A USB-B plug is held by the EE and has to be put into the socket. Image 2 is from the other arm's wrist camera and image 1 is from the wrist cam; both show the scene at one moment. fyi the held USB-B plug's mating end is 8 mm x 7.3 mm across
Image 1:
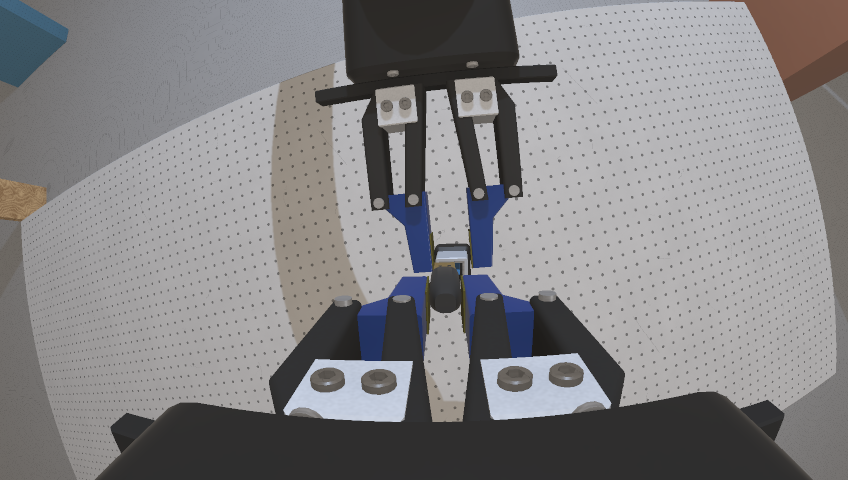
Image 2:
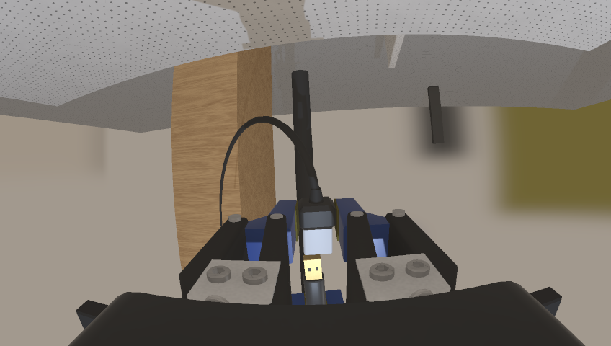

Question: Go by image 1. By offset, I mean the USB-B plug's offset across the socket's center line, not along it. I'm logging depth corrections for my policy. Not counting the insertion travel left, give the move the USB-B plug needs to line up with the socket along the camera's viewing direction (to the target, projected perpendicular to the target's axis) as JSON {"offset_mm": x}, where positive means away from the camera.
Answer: {"offset_mm": 1.2}
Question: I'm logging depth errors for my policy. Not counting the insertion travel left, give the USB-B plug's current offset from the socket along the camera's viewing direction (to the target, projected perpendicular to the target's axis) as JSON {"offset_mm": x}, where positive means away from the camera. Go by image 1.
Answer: {"offset_mm": -1.2}
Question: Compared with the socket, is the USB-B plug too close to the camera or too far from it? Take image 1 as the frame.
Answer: Too close
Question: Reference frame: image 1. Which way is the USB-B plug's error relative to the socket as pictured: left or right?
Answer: Left
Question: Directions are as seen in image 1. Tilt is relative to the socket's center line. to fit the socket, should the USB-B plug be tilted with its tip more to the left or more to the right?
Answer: right
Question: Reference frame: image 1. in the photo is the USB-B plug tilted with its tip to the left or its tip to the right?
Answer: left
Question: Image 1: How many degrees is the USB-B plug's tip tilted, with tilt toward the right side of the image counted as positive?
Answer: -2°
